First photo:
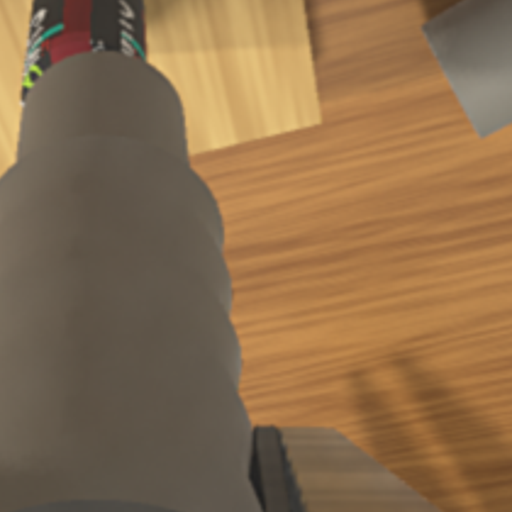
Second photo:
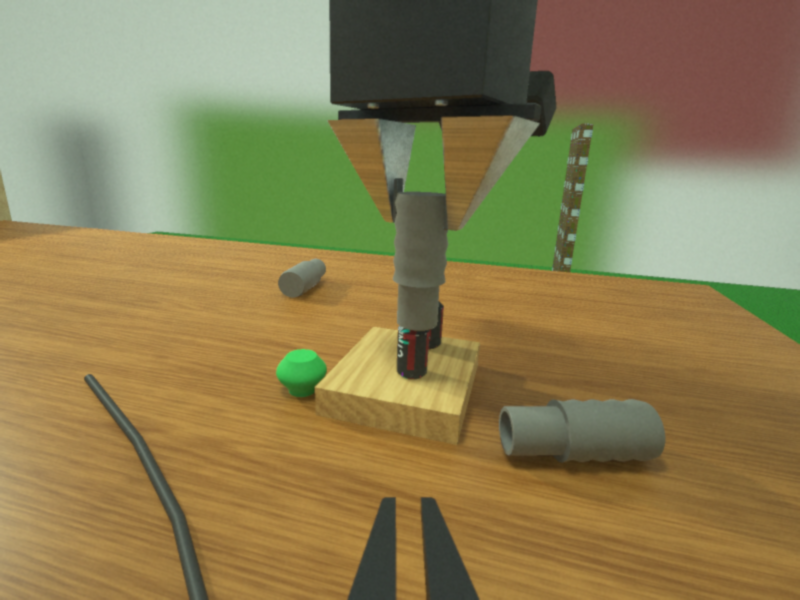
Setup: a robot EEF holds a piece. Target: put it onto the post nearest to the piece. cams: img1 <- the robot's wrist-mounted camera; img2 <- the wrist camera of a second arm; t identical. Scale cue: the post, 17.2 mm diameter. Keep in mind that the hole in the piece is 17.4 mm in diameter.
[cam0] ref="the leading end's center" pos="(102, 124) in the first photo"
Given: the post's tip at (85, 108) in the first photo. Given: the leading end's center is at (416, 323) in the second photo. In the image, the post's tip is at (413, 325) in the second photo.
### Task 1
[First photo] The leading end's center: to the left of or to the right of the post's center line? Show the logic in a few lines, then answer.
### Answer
Leading end at (102, 124), post at (85, 108)
Gap along the axis ≈ 2.2 mm
Pushed straight on, it lands at (102, 115)
Its miss has a component of 17.6 px to the right
Scale that way ≈ 7.61 px/mm
Offset = 17.6 / 7.61 = 2.3 mm
Final answer: Right

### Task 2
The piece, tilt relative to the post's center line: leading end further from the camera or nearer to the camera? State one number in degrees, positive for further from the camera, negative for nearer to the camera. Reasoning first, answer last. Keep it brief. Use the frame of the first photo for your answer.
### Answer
If it were straight, the piece would be seen about 33° from end-on
It's seen about 33° from end-on
Its tail end leans 33 - 33 = 0°
Final answer: 0
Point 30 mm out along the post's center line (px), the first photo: (80, 258)
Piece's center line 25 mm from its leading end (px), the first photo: (101, 248)
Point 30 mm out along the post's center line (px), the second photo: (416, 271)
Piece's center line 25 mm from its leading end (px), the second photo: (419, 277)
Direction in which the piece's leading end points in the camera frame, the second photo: [-0.03, 0.96, 0.29]
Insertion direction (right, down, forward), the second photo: [-0.03, 0.96, 0.29]
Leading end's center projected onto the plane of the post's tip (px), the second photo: (416, 326)

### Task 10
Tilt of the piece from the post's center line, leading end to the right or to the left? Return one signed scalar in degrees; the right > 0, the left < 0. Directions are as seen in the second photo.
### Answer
0

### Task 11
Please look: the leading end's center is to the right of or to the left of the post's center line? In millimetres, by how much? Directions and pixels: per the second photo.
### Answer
1.5 mm right

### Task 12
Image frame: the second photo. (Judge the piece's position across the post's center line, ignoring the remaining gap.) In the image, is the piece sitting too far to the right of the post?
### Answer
Yes
